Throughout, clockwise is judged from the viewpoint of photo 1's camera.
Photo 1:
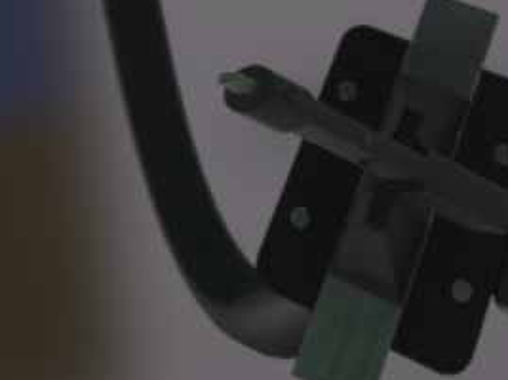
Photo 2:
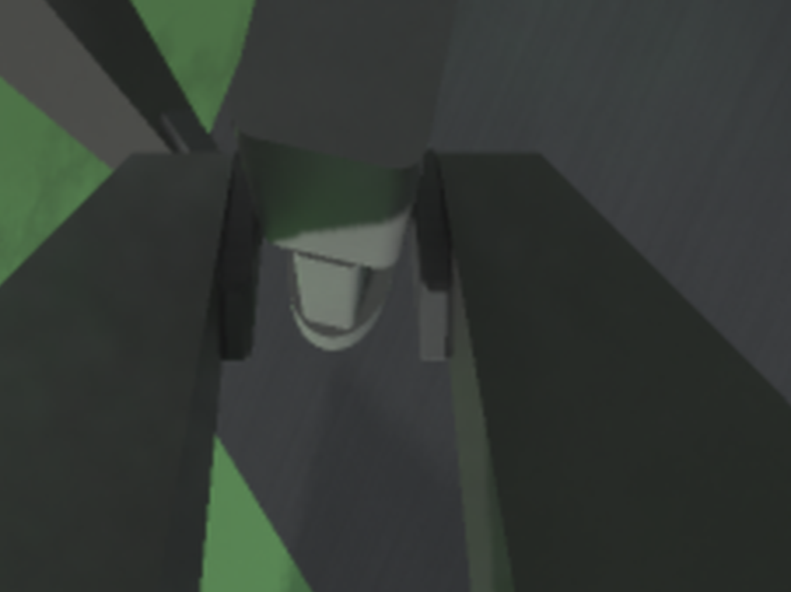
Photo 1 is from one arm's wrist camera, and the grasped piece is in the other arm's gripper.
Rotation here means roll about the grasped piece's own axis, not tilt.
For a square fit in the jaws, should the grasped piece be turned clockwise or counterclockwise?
clockwise
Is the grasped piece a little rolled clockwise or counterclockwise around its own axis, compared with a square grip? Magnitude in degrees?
counterclockwise, 13°
